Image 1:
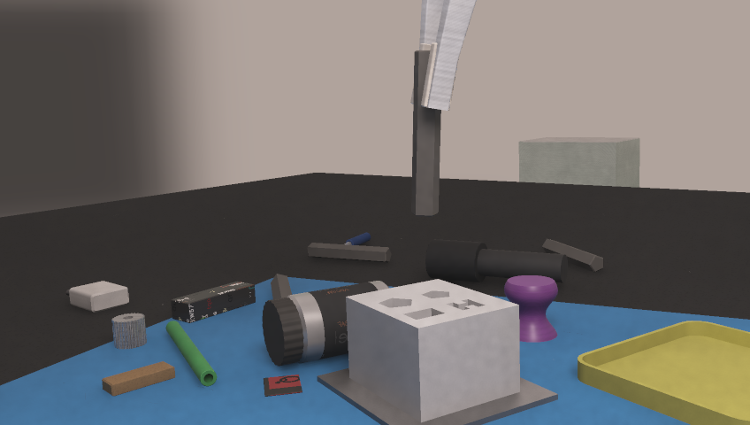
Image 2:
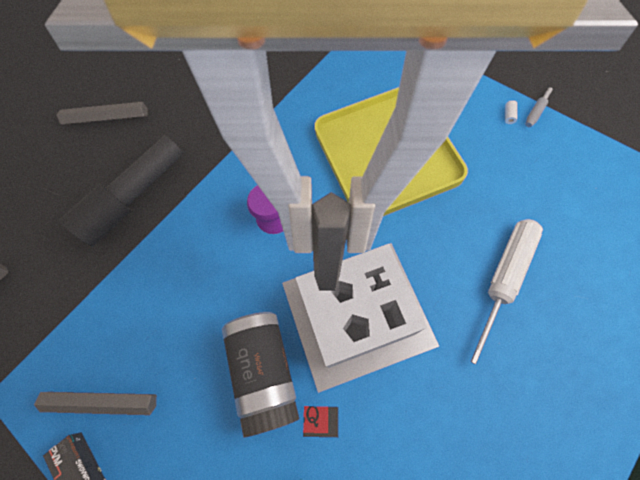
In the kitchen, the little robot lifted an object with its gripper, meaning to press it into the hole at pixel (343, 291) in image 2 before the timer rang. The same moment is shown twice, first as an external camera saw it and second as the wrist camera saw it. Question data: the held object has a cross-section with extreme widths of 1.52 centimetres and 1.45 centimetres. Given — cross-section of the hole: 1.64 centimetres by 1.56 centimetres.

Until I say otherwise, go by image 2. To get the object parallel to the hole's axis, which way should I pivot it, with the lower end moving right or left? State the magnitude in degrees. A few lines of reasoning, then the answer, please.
Lower end at x=327, y=280
50 mm back along its center line: x=328, y=249
If it were straight, that would be at x=321, y=253
The difference has a component of 7.1 px right
At about 2.19 px/mm, that's 7.1 / 2.19 = 3.2 mm
Its rear end leans asin(3.2 / 50) = 4° that way, so its lower end points left
=> 4 deg right

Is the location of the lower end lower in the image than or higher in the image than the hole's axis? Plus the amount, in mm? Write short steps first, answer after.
Lower end at x=327, y=280, hole at x=343, y=291
Gap along the axis ≈ 43.8 mm
Pushed straight in, it lands at x=329, y=296
Its miss has a component of 4.5 px down in the image
Scale that way ≈ 1.42 px/mm
Offset = 4.5 / 1.42 = 3.2 mm
=> 3.2 mm lower

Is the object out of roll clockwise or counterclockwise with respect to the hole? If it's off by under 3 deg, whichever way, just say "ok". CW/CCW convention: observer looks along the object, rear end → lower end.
Clockwise

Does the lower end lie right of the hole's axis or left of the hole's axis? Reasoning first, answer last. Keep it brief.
Lower end at x=327, y=280, hole at x=343, y=291
Gap along the axis ≈ 43.8 mm
Pushed straight in, it lands at x=329, y=296
Its miss has a component of 13.4 px left
Scale that way ≈ 1.44 px/mm
Offset = 13.4 / 1.44 = 9.3 mm
=> Left

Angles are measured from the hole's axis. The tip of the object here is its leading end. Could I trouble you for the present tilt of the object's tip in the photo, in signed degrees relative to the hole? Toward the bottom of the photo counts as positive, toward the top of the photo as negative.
+2°

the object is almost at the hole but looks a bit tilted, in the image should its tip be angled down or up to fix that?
its tip should be angled up.

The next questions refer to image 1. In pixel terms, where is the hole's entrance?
x=436, y=294

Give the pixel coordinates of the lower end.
x=424, y=214

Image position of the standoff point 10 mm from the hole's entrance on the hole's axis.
x=436, y=276

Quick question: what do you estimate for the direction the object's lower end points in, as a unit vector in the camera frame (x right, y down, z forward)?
[-0.01, 0.98, 0.20]

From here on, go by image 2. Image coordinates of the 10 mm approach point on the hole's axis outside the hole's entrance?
x=343, y=288

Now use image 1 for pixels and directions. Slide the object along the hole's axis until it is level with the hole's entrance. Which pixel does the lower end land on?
x=426, y=290

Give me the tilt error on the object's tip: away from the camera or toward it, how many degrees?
Away from the camera, 3°

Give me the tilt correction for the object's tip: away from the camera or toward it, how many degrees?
Toward the camera, 3°

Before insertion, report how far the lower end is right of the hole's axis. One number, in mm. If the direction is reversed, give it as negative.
-5.5

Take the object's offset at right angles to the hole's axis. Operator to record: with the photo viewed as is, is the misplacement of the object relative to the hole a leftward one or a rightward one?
Leftward
